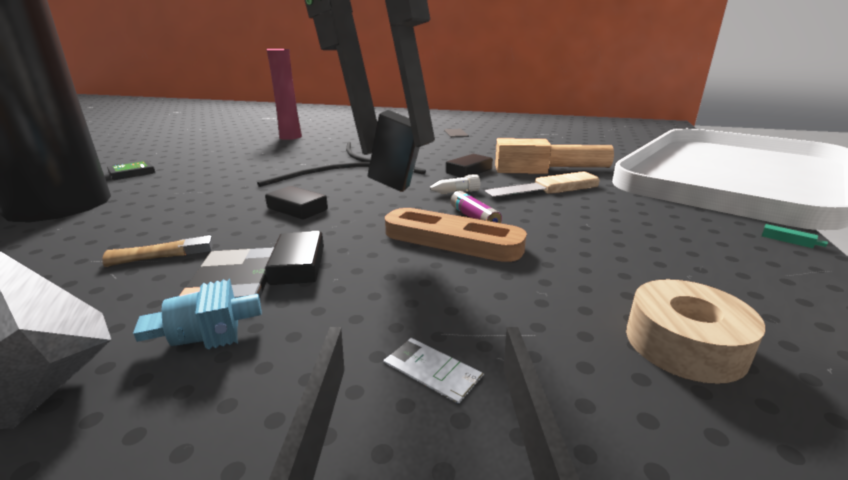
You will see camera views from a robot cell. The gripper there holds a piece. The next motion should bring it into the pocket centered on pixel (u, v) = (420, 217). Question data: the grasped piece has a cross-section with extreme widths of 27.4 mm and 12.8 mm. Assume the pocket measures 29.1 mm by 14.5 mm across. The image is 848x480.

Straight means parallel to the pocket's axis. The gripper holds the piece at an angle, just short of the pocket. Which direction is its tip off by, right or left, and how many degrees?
Left, 14 degrees

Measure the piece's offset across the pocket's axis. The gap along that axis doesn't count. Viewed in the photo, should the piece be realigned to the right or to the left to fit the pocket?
Right

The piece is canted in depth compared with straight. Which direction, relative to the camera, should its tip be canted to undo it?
Toward the camera

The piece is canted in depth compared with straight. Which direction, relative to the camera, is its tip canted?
Away from the camera

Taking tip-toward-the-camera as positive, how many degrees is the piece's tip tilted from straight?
-11 degrees

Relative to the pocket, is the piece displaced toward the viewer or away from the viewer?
Toward the viewer

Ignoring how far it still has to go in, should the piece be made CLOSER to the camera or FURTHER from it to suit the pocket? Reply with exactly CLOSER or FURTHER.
FURTHER

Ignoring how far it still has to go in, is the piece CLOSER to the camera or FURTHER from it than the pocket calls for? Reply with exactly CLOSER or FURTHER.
CLOSER

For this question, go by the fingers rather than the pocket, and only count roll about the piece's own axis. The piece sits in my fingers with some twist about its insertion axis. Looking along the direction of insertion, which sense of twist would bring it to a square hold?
Clockwise
